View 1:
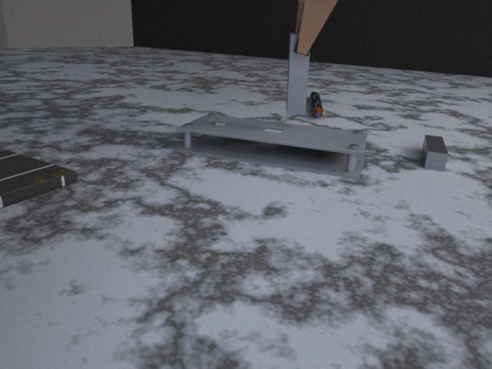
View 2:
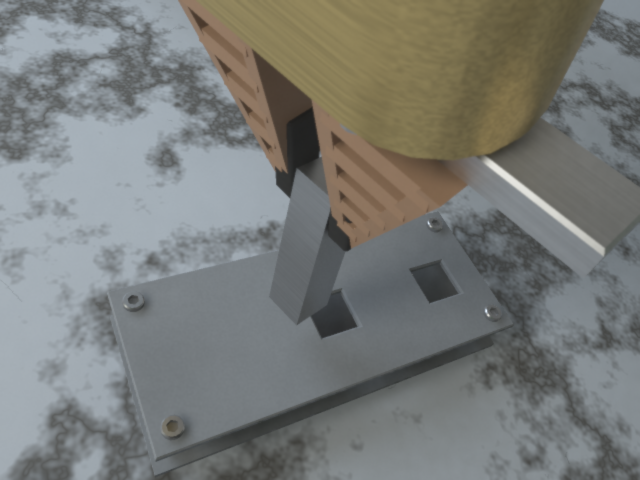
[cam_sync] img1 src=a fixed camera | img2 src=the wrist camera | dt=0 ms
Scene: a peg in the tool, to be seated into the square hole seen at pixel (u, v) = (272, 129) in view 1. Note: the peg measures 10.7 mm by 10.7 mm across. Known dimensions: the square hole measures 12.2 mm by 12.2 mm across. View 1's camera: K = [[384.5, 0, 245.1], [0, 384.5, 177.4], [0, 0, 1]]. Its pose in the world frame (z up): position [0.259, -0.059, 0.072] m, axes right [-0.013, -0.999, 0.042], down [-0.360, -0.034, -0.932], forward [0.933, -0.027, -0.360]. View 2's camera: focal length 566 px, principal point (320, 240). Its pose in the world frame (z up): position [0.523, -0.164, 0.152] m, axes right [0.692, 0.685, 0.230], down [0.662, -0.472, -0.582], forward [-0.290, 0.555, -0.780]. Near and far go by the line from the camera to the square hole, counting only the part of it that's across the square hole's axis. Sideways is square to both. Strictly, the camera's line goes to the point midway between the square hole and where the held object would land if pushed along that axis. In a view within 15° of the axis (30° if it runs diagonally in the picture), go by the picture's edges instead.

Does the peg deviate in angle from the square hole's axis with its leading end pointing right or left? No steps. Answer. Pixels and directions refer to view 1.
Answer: Right
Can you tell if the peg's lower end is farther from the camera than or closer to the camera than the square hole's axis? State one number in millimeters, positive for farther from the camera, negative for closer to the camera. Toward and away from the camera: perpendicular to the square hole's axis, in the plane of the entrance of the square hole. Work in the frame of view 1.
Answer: -3.7
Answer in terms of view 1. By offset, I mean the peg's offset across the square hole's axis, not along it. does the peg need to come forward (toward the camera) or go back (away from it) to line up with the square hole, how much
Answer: back, 3.7 mm
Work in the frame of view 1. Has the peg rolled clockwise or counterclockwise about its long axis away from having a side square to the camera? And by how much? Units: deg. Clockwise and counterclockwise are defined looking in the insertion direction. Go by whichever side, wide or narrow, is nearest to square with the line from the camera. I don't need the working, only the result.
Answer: Counterclockwise, 5°
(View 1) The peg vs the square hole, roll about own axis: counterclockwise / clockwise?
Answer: Counterclockwise
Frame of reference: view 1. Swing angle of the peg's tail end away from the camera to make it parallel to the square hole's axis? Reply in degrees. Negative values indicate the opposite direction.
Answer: 6
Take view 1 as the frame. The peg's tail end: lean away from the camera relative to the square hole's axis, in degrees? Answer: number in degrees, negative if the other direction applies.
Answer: -6
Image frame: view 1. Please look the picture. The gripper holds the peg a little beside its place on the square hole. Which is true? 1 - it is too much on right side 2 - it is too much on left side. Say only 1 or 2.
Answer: 1
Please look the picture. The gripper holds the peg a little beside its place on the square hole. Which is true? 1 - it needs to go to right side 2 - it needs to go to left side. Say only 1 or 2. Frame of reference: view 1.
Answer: 2
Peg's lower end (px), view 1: (295, 111)
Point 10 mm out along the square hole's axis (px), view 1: (273, 113)
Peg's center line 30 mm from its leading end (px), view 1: (298, 59)
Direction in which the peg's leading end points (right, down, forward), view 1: [0.00, 0.89, 0.45]
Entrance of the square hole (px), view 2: (332, 312)
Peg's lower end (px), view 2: (298, 300)
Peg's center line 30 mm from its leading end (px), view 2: (320, 221)
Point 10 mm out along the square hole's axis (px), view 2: (341, 295)
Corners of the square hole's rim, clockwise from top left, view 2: (304, 300), (341, 289), (360, 325), (322, 337)
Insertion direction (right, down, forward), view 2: [-0.23, 0.58, 0.78]
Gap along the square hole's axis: 12.6 mm
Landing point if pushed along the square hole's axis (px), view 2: (289, 323)
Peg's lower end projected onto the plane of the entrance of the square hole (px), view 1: (293, 132)
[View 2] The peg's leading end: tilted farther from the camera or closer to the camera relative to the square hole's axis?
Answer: Closer
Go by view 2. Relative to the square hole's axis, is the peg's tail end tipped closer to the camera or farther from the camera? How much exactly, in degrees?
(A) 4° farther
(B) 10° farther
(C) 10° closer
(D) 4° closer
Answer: A
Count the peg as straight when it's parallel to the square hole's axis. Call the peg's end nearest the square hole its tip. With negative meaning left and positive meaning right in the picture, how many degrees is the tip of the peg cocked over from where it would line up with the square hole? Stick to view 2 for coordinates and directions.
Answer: 4°
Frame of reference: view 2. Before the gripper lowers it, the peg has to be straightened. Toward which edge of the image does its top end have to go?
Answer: Right
